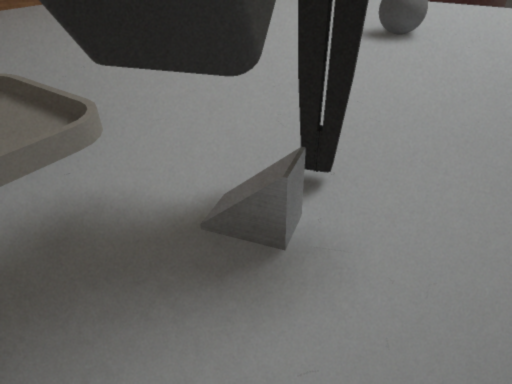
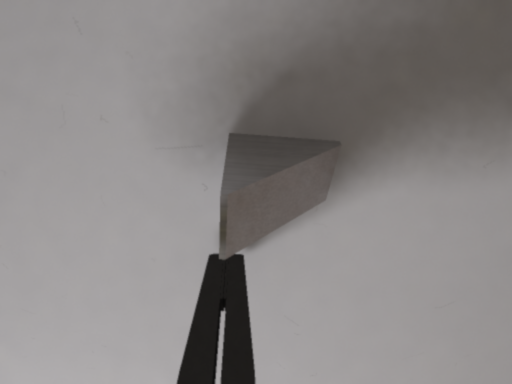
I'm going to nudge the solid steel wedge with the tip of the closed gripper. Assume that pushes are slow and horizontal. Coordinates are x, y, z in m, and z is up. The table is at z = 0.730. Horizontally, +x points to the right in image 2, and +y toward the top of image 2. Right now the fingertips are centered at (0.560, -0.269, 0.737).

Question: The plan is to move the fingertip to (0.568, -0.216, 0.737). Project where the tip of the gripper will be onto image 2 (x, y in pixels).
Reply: (240, 162)

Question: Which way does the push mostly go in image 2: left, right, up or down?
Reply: up

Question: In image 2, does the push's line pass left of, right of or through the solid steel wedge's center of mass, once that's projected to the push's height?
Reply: Left of it

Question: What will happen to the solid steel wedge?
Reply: It slides, and turns clockwise by about 30° (seen from above).
